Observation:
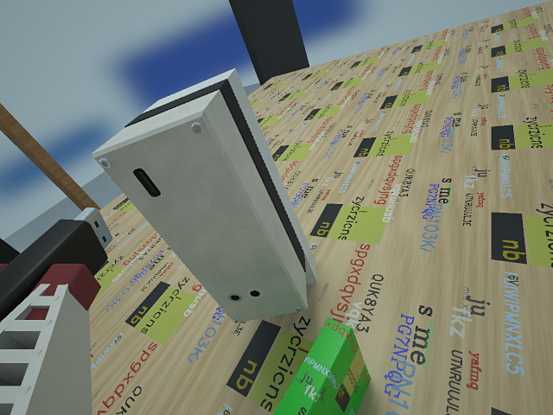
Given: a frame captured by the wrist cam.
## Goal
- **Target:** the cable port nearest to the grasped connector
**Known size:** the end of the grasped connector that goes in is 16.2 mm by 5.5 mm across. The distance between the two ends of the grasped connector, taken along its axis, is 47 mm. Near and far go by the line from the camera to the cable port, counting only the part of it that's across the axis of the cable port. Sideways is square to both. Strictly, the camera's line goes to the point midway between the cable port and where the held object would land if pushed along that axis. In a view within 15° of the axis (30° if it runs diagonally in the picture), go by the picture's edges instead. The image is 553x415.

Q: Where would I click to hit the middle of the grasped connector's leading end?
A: (99, 224)
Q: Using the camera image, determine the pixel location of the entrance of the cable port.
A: (147, 183)
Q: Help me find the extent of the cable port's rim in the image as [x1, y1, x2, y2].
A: [131, 167, 162, 198]
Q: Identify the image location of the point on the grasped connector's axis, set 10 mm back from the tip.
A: (82, 242)
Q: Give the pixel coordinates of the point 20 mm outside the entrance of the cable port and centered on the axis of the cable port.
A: (128, 207)
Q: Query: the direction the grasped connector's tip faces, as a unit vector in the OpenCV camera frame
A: [0.08, -0.60, 0.80]
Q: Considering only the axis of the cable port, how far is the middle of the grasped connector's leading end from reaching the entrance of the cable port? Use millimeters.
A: 35.9 mm
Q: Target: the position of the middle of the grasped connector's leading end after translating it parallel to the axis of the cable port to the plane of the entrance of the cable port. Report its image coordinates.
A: (140, 176)
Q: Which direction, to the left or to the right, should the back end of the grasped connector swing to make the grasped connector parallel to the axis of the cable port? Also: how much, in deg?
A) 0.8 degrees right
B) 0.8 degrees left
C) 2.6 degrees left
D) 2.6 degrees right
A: D
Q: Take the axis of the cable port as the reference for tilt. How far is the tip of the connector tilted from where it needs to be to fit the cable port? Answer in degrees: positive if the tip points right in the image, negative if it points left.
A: +2.6°
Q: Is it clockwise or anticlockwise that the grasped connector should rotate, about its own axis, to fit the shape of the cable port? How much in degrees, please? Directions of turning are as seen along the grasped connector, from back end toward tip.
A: 20.2 degrees anticlockwise
